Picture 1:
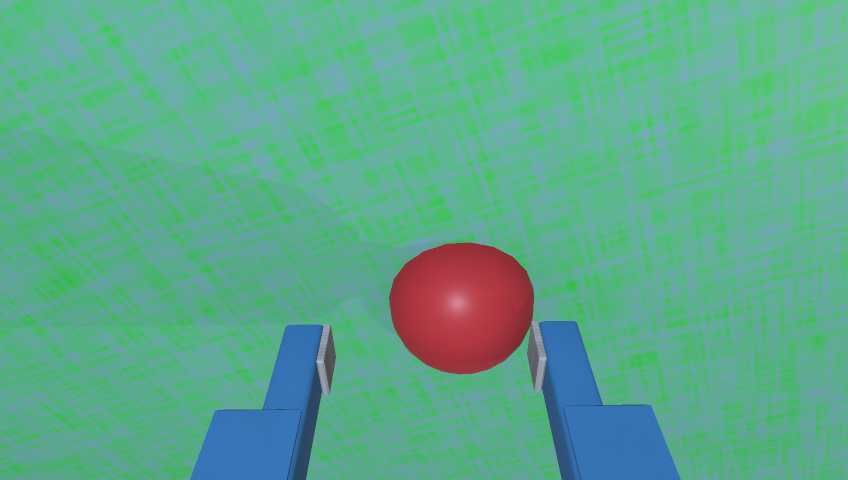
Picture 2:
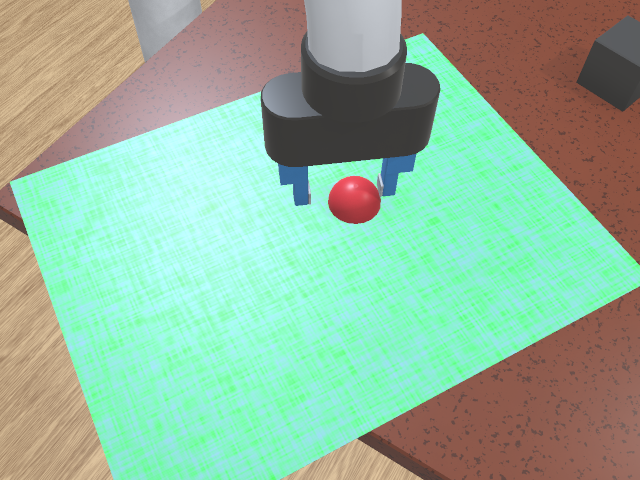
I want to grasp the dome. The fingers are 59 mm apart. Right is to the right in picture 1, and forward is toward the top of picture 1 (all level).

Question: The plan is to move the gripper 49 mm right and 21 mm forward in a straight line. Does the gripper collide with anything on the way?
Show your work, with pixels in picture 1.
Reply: Path of the gripper's tip: (431, 338) to (605, 286)
Height above the table: 15 mm to 15 mm
After 25 mm, a finger hits the dome at (408, 331).
Answer: Yes
